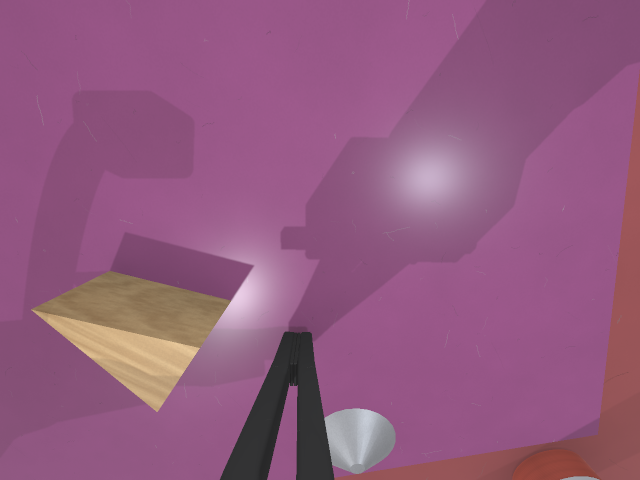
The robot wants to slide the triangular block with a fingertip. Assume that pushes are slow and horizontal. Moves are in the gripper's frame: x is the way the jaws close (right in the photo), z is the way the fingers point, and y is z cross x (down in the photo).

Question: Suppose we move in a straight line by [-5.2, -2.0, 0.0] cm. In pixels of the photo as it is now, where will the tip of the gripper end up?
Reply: [199, 309]

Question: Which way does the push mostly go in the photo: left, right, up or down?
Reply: left

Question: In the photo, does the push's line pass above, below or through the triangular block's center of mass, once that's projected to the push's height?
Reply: Above it

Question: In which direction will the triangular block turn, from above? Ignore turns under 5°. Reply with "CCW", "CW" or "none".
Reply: CCW
